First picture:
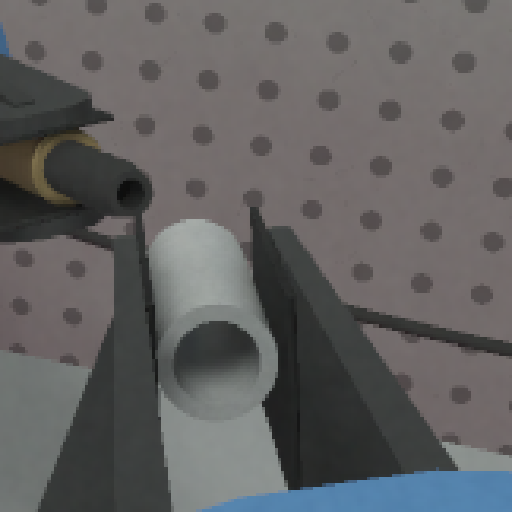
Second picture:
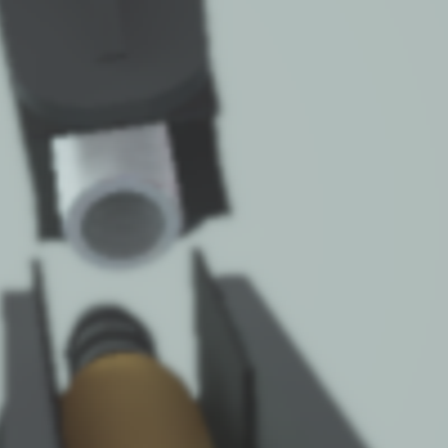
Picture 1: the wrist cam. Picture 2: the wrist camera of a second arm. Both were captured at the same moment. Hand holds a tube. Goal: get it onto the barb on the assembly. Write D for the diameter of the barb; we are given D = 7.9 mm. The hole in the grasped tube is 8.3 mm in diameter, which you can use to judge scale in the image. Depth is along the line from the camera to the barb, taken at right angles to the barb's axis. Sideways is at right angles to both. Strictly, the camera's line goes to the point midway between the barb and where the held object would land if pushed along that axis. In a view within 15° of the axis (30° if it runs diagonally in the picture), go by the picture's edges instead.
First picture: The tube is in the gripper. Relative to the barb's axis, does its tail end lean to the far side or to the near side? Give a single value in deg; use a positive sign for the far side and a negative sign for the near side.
-18
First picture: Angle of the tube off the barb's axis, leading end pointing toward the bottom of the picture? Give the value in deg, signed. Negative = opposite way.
-13
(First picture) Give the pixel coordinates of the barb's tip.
[130, 194]
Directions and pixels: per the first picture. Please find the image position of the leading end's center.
[194, 268]
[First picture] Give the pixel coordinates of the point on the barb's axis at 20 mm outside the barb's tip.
[198, 223]
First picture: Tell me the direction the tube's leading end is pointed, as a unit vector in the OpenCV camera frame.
[0.00, -0.24, 0.97]
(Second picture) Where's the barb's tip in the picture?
[106, 335]
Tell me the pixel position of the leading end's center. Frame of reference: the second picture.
[122, 225]
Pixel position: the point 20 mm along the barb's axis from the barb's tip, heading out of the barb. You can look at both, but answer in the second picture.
[92, 274]
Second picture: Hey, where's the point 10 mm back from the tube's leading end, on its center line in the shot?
[114, 167]
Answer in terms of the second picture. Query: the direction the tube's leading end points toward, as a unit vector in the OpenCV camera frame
[0.02, 0.58, -0.81]
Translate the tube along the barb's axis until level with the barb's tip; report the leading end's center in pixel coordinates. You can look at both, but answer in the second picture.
[144, 296]
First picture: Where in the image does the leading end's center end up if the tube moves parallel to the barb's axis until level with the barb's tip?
[111, 226]
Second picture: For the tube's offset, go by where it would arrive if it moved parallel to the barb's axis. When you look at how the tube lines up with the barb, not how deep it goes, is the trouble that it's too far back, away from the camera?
No
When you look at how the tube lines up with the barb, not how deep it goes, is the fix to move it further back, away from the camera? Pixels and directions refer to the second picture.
Yes
